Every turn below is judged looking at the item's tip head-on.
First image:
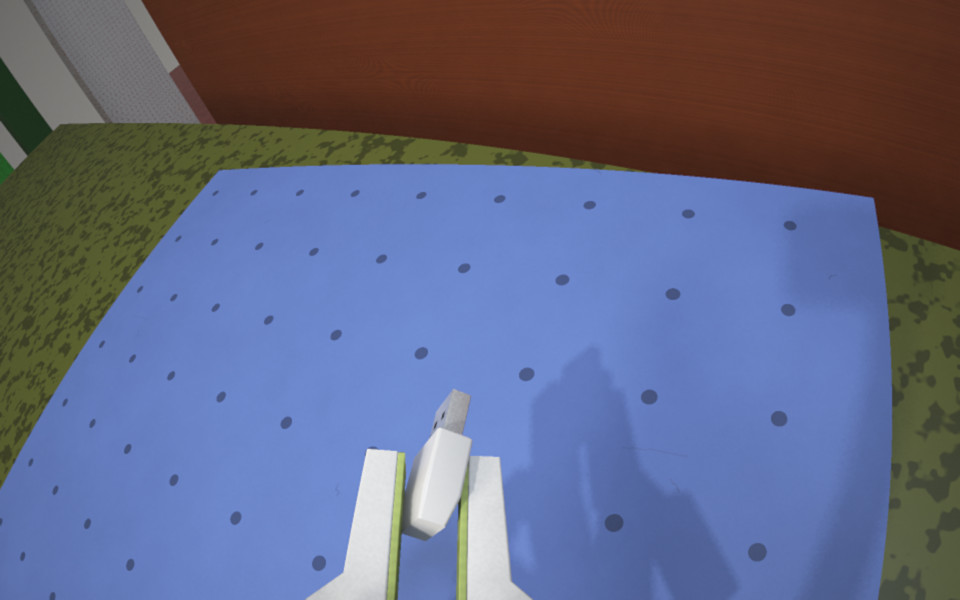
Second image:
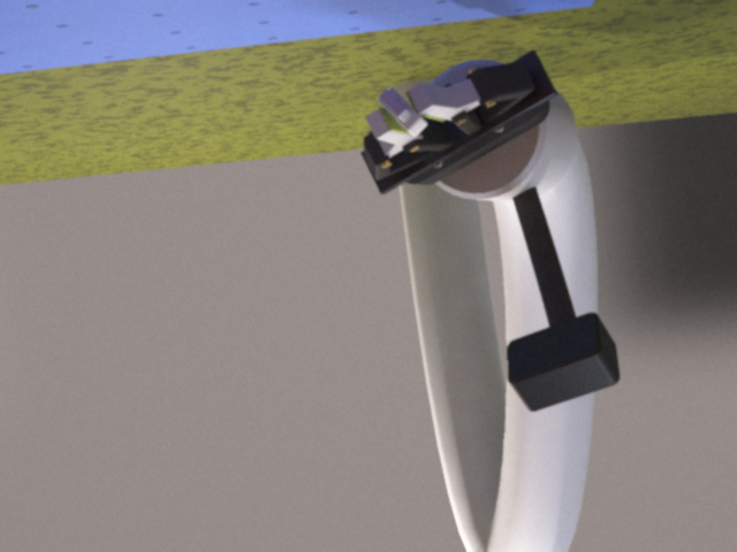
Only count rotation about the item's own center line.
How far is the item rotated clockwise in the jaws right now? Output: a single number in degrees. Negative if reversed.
-17
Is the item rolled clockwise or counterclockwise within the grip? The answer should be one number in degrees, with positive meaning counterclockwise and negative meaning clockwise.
17
